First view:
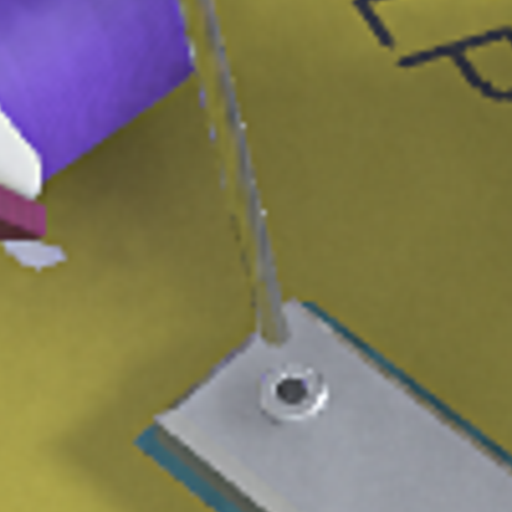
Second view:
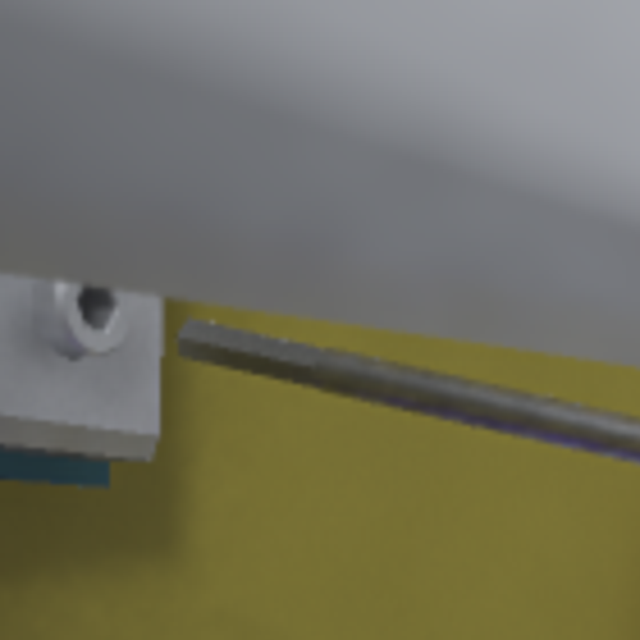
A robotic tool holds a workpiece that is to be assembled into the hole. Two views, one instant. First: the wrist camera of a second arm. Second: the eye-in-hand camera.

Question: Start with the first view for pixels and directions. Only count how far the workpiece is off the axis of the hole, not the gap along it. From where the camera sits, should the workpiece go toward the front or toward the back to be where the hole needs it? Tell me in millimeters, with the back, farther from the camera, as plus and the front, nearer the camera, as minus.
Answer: -1.9 mm
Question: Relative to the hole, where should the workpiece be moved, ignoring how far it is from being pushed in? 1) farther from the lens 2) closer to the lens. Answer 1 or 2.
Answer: 2
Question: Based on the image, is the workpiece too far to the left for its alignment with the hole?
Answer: Yes
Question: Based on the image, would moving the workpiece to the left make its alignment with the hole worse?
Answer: Yes
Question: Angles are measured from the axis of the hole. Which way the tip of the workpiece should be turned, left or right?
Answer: It should be turned to the left.
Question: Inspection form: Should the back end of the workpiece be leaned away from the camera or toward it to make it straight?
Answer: The back end should be leaned 9° toward the camera.
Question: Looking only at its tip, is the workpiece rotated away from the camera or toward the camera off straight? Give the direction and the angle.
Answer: Toward the camera, 9°
